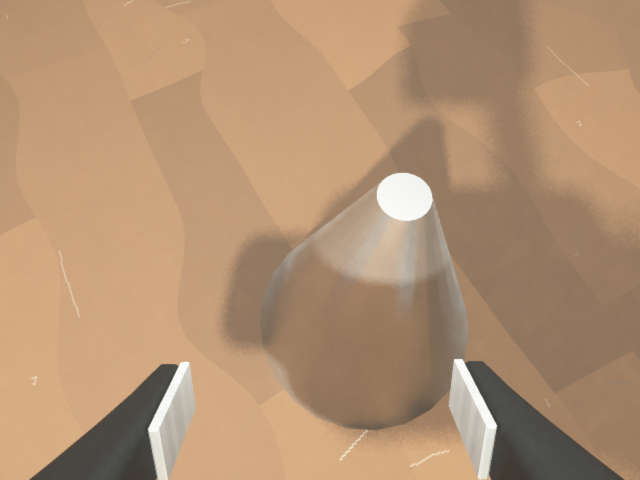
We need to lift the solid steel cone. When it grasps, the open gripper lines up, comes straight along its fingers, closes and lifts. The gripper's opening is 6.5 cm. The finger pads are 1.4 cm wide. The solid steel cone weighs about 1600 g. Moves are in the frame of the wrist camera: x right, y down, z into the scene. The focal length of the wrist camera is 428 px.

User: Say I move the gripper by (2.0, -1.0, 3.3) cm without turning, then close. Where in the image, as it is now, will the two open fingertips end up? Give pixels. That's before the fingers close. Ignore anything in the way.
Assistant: (283, 320) and (481, 318)

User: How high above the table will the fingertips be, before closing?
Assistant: 3.3 cm

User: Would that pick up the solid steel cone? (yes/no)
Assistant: no

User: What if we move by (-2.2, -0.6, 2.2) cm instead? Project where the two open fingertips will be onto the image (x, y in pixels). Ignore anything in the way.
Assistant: (142, 340) and (356, 338)

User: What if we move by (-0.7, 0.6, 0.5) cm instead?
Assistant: (173, 400) and (420, 397)

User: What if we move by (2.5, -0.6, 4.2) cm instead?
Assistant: (298, 326) and (484, 324)

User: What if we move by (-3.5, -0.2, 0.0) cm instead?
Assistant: (54, 376) and (312, 374)
